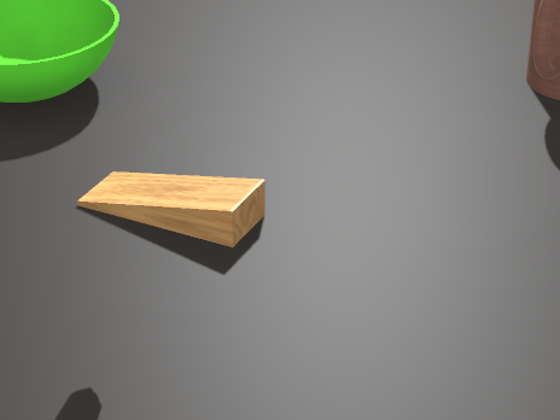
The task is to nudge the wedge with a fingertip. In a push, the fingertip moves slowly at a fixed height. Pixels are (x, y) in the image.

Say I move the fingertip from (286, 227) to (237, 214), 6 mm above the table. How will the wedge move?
It slides along with almost no turn.
